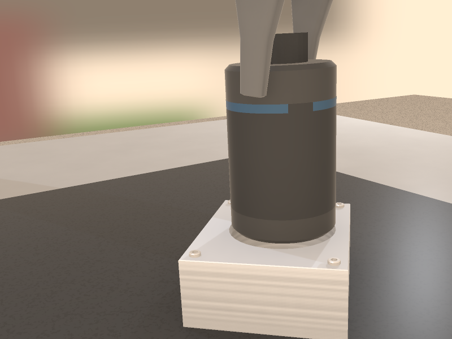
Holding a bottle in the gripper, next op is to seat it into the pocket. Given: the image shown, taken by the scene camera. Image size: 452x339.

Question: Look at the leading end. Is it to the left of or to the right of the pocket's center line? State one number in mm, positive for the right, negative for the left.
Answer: +0.6
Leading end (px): (282, 225)
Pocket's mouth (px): (281, 227)
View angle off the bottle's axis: 69°
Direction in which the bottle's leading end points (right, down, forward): [0.05, 0.97, 0.25]
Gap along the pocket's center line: 1.4 mm
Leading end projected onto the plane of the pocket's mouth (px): (283, 228)
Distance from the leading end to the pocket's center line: 0.6 mm
